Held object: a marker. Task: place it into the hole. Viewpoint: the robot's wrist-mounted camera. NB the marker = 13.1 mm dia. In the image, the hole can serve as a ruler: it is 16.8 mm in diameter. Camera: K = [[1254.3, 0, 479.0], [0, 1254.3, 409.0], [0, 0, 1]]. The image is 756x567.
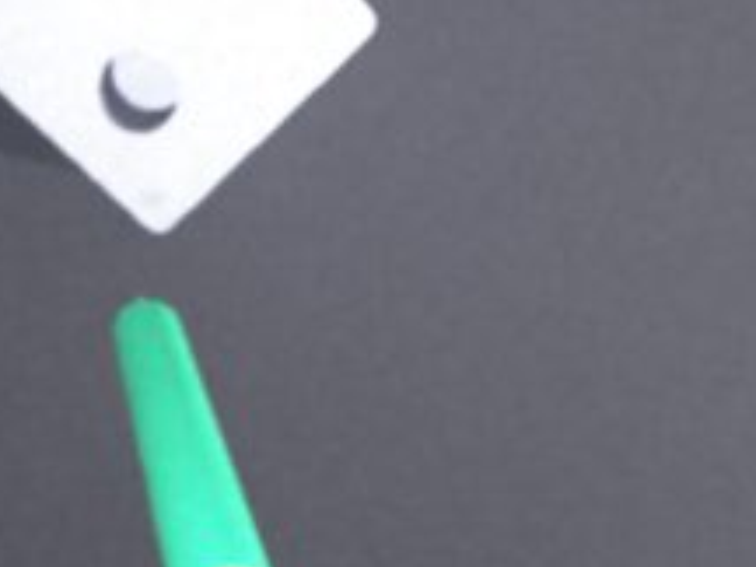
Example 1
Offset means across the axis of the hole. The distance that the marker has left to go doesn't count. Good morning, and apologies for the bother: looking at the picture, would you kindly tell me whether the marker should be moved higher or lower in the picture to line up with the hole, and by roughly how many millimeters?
Higher, by 44.7 mm

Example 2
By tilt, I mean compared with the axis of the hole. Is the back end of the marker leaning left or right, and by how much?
Right, 11°
